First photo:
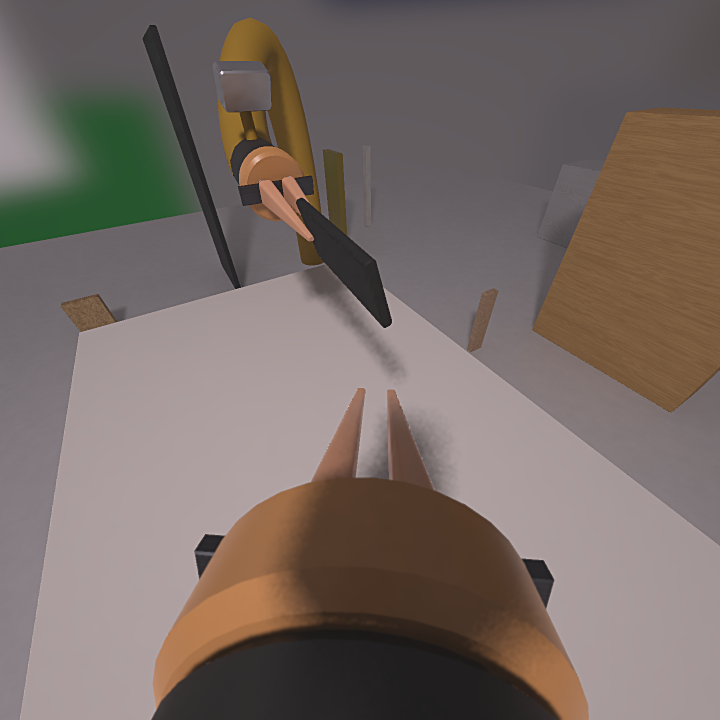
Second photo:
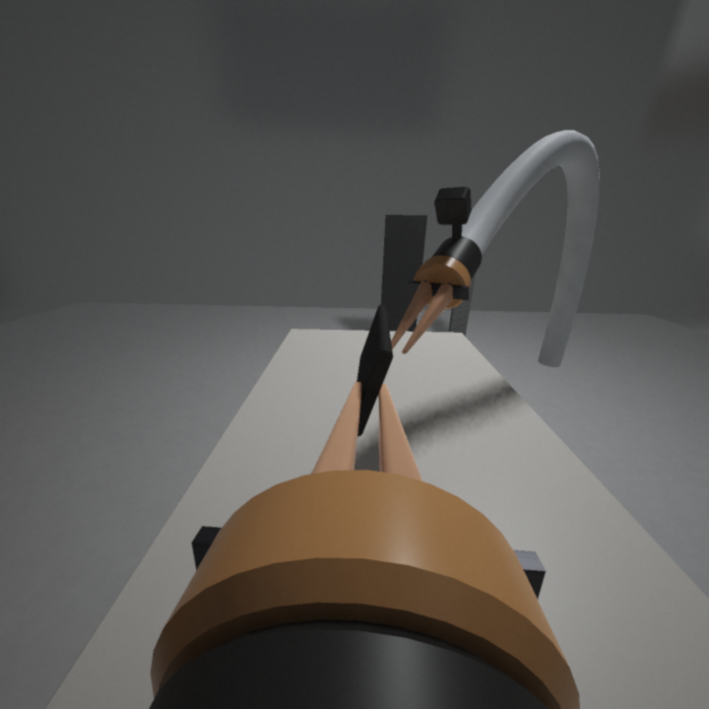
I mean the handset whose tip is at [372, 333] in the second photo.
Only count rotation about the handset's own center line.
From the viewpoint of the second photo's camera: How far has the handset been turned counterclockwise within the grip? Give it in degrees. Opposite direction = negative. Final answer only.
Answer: -17

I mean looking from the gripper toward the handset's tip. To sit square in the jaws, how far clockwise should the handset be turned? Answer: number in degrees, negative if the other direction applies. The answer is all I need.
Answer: -17
